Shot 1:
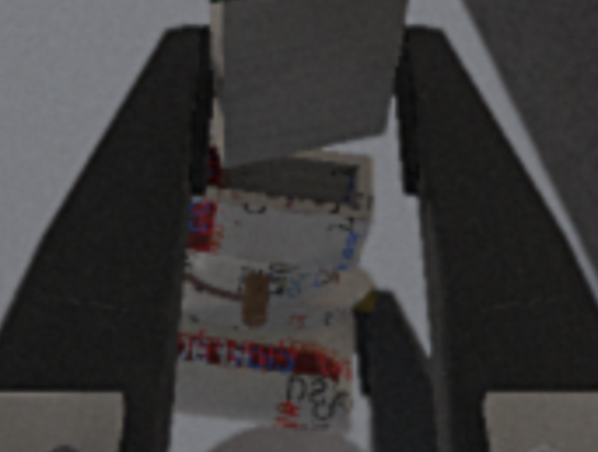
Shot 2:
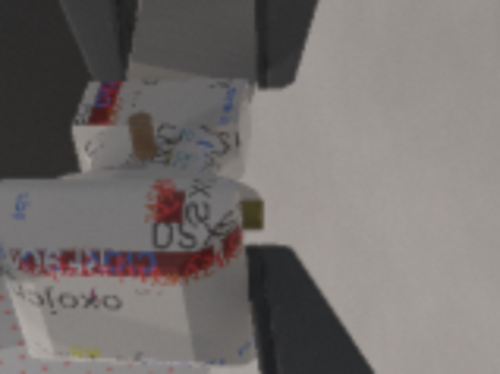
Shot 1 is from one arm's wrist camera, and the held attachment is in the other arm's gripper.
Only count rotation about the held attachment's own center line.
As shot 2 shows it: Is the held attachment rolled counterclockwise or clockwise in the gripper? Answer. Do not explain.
Counterclockwise
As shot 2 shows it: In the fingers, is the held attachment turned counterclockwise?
Yes
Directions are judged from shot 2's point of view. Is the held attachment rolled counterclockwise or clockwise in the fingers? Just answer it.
Counterclockwise
